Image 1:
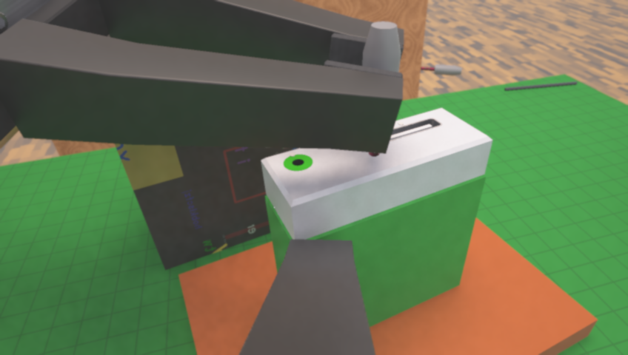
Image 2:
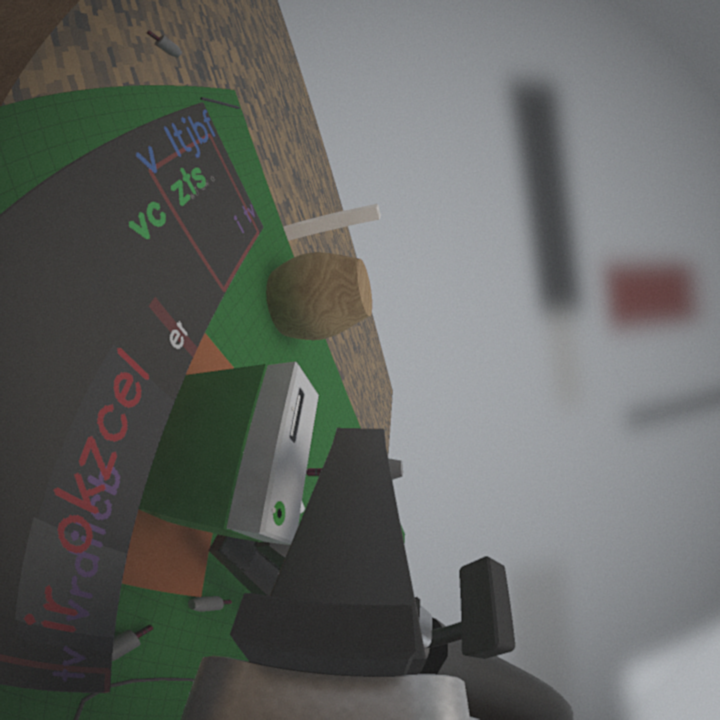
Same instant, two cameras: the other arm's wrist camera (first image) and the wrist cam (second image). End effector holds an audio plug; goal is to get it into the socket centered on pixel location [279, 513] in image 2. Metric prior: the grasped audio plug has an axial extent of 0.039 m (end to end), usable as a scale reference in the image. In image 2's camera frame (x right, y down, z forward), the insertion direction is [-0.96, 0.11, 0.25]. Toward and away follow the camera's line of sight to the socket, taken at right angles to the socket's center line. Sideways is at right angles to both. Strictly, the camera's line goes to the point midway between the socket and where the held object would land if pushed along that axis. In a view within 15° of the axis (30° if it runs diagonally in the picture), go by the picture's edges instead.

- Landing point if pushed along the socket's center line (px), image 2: (300, 472)
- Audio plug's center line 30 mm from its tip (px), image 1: (381, 61)
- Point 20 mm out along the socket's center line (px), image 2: (330, 516)

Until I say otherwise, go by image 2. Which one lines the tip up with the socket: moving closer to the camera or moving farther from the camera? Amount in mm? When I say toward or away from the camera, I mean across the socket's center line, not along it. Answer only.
Closer, 17.1 mm

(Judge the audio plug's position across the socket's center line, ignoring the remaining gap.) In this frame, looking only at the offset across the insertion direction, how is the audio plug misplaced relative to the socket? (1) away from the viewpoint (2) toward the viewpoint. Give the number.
1
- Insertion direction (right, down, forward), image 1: [0.04, 0.81, 0.59]
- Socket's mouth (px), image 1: (298, 162)
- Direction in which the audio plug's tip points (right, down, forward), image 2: [-0.97, 0.12, 0.22]
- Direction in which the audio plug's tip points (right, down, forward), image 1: [0.01, 0.81, 0.59]

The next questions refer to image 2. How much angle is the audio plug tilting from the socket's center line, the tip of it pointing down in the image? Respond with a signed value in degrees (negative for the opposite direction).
1
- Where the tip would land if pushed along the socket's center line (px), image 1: (373, 162)
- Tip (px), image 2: (307, 472)
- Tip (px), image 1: (373, 154)
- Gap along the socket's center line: 3.0 mm
